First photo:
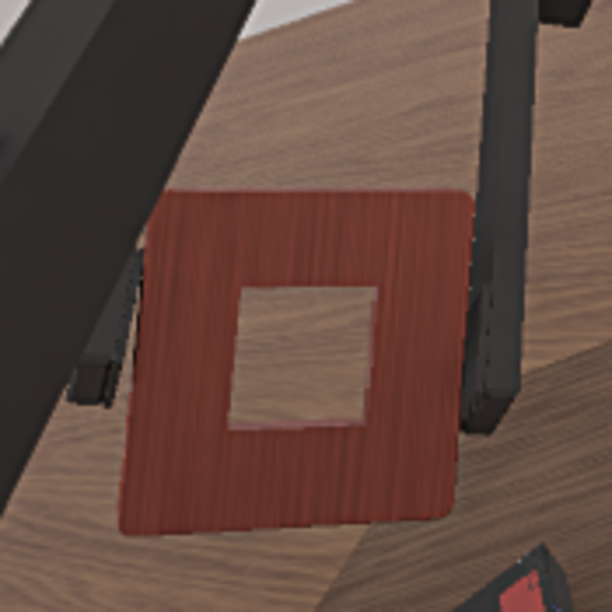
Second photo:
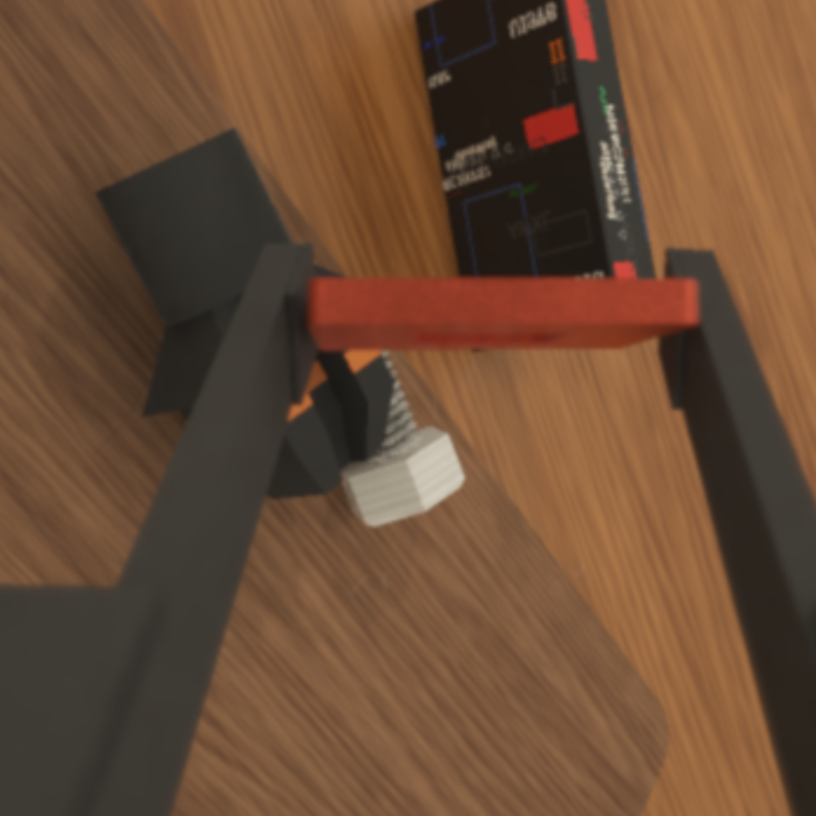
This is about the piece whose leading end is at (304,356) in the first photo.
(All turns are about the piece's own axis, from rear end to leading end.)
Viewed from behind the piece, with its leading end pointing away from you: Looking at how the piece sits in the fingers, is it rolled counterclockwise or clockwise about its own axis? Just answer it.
clockwise

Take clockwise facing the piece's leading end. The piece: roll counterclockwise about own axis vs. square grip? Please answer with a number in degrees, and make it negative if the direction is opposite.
6

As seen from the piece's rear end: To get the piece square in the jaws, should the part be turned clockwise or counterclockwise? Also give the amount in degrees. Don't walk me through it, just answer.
counterclockwise, 6°

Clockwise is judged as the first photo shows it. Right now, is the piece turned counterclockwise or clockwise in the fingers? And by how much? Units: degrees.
counterclockwise, 6°
